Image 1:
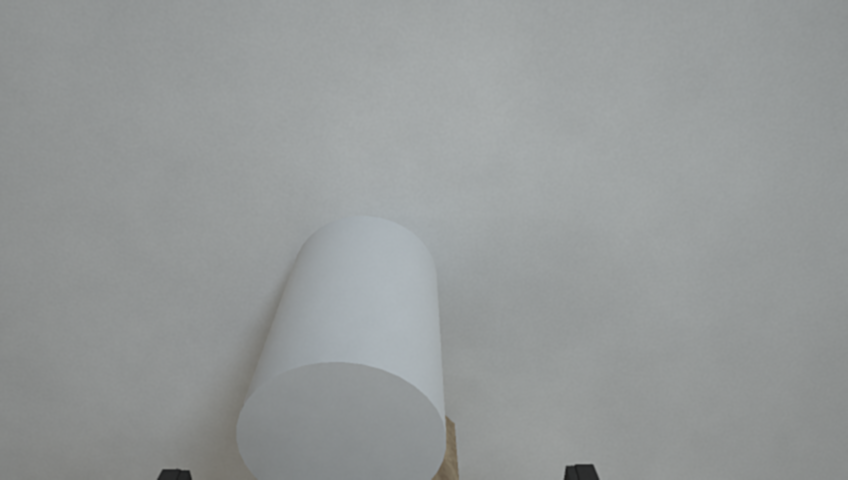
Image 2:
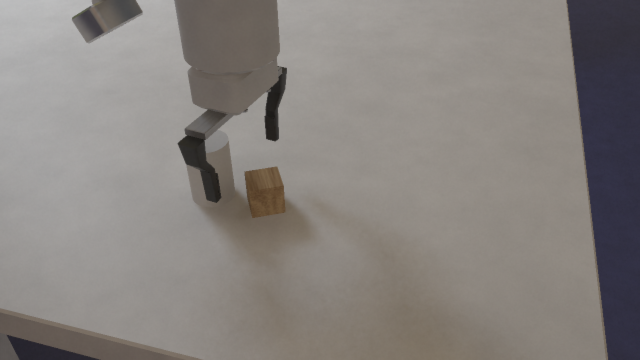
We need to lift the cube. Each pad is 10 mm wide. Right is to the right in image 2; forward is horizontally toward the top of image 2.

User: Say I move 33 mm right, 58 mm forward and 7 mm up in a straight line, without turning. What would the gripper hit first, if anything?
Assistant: Nothing
